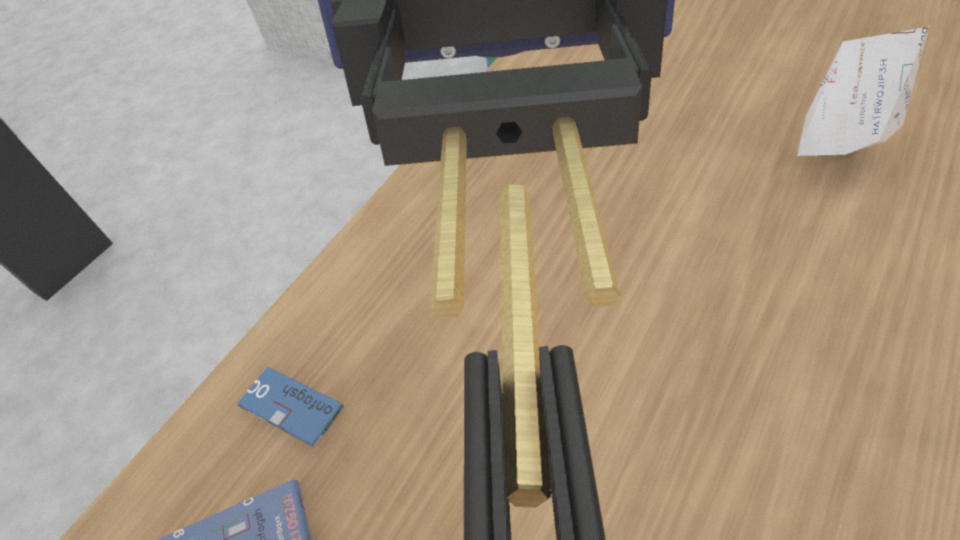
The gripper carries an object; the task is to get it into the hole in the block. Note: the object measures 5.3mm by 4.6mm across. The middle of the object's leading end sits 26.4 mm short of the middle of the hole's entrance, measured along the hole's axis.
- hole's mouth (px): [509, 132]
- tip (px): [514, 194]
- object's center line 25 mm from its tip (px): [518, 287]
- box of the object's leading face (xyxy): [501, 183, 528, 205]
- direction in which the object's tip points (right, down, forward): [0.02, -0.65, 0.76]
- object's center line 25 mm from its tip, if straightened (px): [523, 286]
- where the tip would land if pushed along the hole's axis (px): [508, 125]
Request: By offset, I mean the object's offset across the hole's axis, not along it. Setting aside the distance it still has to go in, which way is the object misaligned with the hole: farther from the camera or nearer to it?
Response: Nearer
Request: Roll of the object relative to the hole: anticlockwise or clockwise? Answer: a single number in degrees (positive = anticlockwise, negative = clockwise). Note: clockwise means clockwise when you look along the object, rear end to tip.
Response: -9
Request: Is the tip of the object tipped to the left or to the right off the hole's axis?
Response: right
